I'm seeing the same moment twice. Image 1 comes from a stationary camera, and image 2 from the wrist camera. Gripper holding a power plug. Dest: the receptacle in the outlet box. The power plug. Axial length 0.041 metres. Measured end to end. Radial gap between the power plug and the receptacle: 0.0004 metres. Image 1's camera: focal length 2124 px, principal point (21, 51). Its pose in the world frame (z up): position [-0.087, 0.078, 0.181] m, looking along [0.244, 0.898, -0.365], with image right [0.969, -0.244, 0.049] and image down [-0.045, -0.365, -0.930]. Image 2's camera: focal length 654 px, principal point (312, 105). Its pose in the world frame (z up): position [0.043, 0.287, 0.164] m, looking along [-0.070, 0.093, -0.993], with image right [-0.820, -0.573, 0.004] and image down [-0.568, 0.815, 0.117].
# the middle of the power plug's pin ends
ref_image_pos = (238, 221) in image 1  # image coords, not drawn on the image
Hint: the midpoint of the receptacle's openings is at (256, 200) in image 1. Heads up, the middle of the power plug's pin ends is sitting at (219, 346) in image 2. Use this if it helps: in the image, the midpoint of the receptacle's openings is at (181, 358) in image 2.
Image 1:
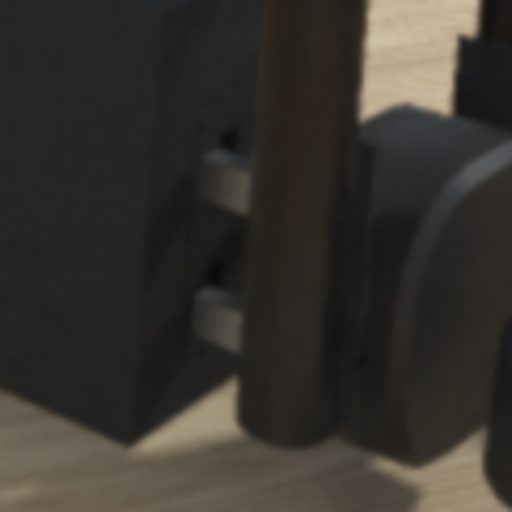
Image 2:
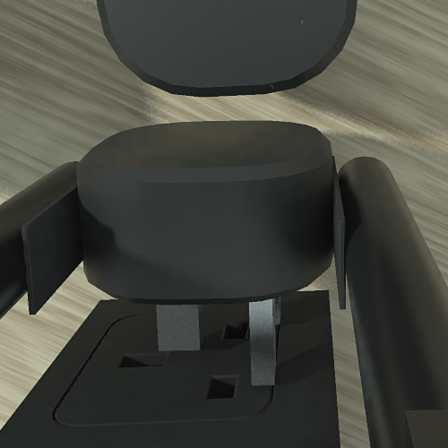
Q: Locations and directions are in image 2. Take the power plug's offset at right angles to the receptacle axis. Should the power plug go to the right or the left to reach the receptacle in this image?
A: The left
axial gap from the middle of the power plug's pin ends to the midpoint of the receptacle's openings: 1.8 mm
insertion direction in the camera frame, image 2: [0.04, 0.99, 0.12]
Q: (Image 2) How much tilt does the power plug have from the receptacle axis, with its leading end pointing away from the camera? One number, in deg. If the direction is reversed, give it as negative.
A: 2
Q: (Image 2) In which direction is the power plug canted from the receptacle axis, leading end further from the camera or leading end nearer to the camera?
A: further
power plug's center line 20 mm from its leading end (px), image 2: (215, 249)
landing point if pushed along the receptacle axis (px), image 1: (228, 218)
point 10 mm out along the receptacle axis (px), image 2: (177, 309)
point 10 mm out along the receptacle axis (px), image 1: (311, 220)
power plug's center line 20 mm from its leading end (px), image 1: (352, 261)
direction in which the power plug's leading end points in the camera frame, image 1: [-0.77, -0.24, 0.60]
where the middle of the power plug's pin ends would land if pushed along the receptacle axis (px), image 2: (220, 355)
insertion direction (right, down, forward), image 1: [-0.78, -0.26, 0.56]
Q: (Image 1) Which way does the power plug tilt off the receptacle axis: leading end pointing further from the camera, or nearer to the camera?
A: further
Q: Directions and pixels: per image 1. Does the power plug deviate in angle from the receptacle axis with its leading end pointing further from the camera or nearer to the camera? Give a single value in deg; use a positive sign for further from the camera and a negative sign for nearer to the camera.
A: 2
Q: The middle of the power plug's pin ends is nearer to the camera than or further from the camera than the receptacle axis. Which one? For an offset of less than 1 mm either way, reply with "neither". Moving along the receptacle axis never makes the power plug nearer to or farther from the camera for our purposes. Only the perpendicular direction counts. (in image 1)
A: nearer
